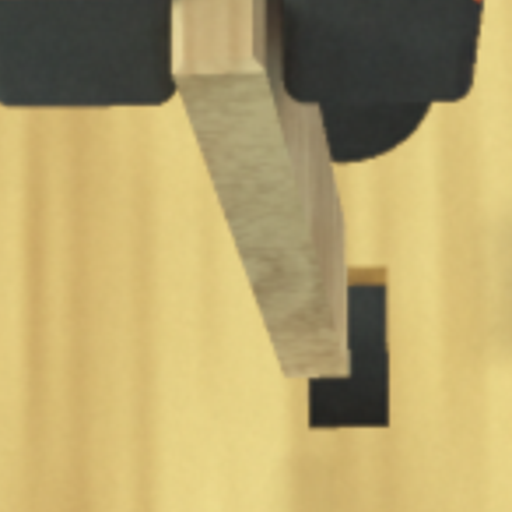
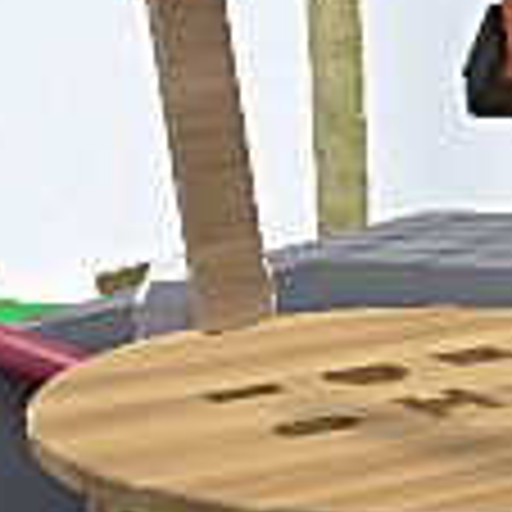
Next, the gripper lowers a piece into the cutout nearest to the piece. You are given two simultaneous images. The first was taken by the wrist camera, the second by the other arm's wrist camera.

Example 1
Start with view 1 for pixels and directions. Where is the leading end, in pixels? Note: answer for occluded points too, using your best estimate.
x=315, y=303
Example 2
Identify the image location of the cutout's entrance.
x=347, y=347
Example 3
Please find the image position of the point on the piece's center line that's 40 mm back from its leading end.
x=251, y=83
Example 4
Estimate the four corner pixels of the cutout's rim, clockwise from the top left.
x=305, y=268, x=386, y=265, x=390, y=426, x=308, y=428
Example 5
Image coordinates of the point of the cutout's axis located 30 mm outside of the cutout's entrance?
x=338, y=164
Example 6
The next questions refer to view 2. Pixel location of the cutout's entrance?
x=244, y=393
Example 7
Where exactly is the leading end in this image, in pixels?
x=235, y=328
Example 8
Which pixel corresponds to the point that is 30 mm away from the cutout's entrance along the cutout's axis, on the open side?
x=233, y=164
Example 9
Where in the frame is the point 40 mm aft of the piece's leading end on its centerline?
x=189, y=25
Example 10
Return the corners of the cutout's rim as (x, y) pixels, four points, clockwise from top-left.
x=199, y=394, x=272, y=383, x=290, y=391, x=215, y=403
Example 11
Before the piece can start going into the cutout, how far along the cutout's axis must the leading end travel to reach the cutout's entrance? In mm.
8 mm
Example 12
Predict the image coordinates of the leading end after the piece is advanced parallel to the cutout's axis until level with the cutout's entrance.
x=238, y=390
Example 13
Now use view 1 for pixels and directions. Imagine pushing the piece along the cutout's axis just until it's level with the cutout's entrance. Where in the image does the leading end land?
x=319, y=348
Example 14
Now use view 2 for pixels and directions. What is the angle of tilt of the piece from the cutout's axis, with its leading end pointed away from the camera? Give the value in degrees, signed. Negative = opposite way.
-1
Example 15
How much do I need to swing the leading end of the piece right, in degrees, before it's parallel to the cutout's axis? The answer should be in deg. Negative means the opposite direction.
-6
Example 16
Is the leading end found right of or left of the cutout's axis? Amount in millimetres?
left, 1 mm
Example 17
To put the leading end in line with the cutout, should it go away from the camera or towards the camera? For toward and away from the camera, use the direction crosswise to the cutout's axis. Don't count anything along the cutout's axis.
towards
